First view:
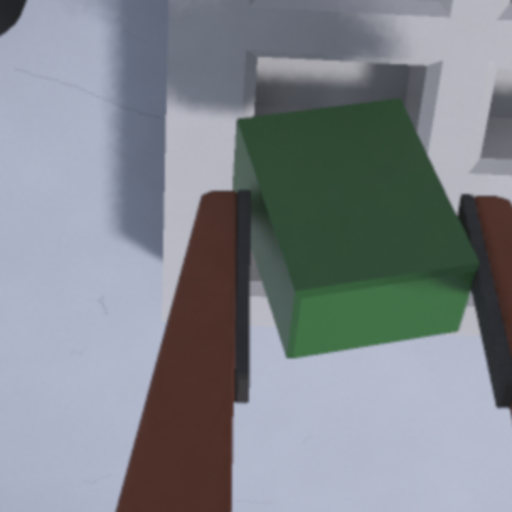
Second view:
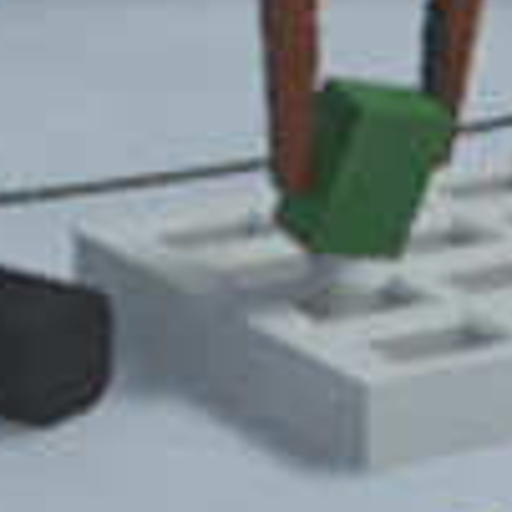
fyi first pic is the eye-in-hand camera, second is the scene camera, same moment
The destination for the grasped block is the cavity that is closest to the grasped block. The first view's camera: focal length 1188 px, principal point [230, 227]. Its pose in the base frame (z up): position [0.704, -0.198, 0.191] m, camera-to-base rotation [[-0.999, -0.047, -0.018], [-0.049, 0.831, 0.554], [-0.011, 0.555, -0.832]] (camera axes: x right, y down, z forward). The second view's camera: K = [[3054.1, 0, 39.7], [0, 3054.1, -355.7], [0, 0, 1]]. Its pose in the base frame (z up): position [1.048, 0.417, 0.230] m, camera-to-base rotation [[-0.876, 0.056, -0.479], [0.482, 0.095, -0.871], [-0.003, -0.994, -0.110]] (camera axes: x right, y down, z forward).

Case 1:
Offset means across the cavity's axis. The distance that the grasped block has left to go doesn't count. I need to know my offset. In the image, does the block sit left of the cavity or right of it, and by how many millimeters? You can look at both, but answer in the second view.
Left of it, 4.8 mm

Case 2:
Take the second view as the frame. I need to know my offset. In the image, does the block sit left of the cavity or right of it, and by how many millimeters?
Left of it, 4.8 mm

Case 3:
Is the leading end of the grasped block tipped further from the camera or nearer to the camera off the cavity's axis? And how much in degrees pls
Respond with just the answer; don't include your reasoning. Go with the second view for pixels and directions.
3° further

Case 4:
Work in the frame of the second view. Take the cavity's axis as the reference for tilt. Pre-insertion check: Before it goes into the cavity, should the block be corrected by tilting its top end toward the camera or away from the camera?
Its top end should be tilted 3° away from the camera.

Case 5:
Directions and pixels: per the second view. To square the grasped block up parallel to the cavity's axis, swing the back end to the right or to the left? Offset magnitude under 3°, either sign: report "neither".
Left

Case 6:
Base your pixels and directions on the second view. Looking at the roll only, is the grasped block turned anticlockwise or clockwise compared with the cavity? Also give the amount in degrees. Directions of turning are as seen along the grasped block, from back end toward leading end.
2° anticlockwise

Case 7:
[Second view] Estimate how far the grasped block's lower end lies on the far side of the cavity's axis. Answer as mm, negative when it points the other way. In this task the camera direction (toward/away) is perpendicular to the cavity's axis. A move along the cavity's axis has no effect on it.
-1.5

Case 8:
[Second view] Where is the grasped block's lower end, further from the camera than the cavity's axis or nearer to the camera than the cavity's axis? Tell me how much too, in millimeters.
1.5 mm nearer
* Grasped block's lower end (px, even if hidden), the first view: [313, 140]
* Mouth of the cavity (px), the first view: [338, 112]
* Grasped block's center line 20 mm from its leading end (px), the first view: [350, 235]
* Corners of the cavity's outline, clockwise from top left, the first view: [257, 62], [428, 70], [414, 160], [251, 152]
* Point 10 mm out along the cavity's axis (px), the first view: [342, 142]
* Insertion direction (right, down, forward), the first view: [0.01, -0.55, 0.83]
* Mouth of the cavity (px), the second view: [355, 297]
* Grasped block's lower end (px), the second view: [333, 243]
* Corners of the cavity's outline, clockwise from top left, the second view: [280, 297], [385, 277], [431, 298], [324, 319]
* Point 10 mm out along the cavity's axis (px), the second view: [355, 252]
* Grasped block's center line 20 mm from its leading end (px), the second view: [365, 159]
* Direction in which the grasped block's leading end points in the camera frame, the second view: [-0.33, 0.93, 0.19]
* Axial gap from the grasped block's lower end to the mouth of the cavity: 12.4 mm
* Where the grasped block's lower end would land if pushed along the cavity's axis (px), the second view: [332, 299]
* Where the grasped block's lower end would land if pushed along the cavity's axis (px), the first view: [309, 103]

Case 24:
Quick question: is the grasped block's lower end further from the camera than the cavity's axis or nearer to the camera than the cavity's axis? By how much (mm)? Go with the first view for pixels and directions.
2.4 mm nearer

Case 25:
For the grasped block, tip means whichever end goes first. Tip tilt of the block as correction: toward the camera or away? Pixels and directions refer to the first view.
As correction, the tip should be tilted 16° away from the camera.
